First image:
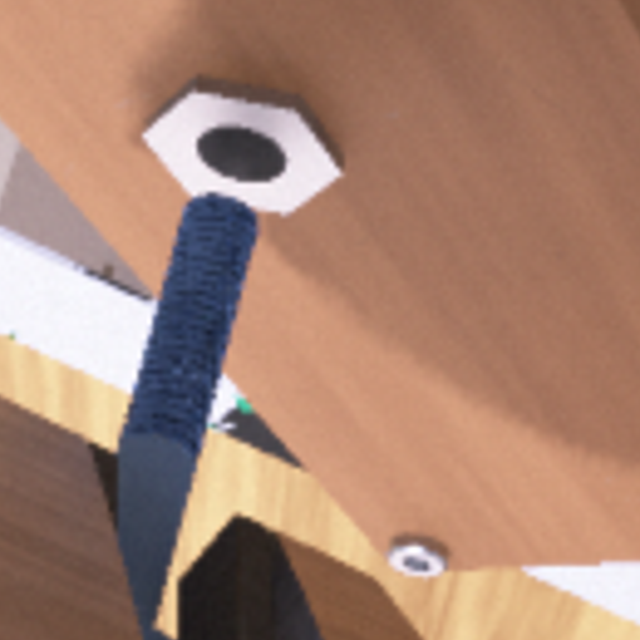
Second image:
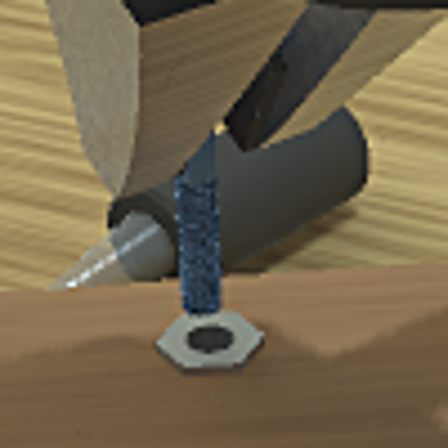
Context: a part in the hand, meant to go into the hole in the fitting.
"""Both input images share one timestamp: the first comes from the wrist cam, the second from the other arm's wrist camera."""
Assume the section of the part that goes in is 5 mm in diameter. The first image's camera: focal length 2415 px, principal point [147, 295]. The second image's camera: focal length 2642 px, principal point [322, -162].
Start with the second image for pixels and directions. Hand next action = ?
Shift the part 0.7 mm right and 0.7 mm closer to the camera. Then push it straight in.
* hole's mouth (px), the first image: [241, 154]
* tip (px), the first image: [222, 214]
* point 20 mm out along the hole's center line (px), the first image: [168, 424]
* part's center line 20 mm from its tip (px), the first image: [147, 491]
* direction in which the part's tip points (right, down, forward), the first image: [0.23, -0.82, 0.52]
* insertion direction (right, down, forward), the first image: [0.23, -0.82, 0.52]
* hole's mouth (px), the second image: [209, 338]
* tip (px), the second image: [202, 306]
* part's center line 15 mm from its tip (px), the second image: [196, 195]
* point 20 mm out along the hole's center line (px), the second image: [202, 190]
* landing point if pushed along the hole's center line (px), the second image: [203, 335]
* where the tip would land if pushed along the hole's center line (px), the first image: [236, 162]
